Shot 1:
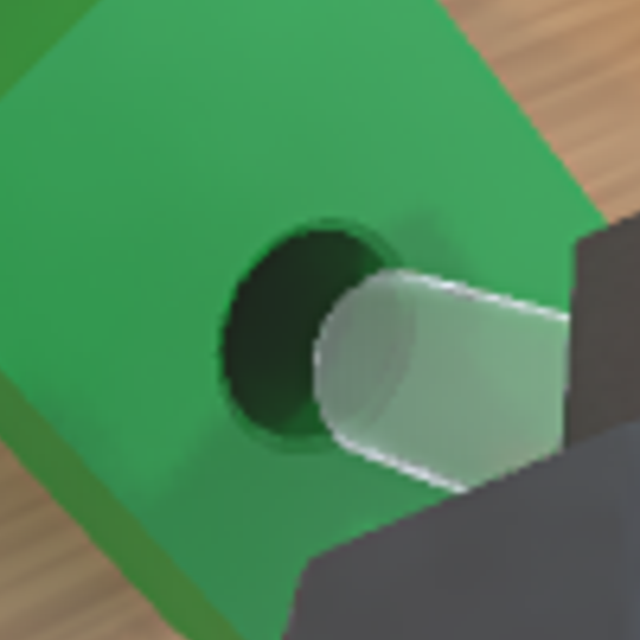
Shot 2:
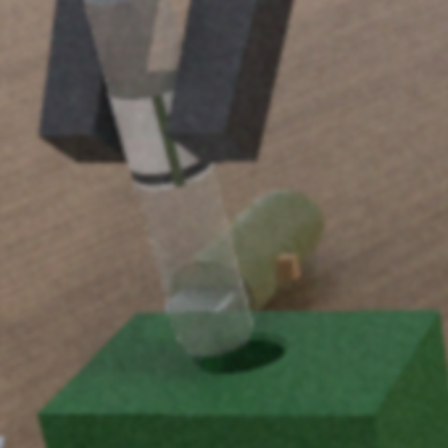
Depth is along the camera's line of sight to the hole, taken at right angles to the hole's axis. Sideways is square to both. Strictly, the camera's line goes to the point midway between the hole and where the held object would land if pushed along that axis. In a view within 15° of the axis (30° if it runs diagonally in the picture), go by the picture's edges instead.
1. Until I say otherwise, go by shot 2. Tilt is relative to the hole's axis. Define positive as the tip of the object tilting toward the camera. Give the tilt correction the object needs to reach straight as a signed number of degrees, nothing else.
3.0
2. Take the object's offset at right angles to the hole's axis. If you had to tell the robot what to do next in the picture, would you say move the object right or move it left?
I'd say move it right.
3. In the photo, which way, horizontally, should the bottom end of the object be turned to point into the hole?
Left
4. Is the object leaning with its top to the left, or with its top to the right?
Top to the left
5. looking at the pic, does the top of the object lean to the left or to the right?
left
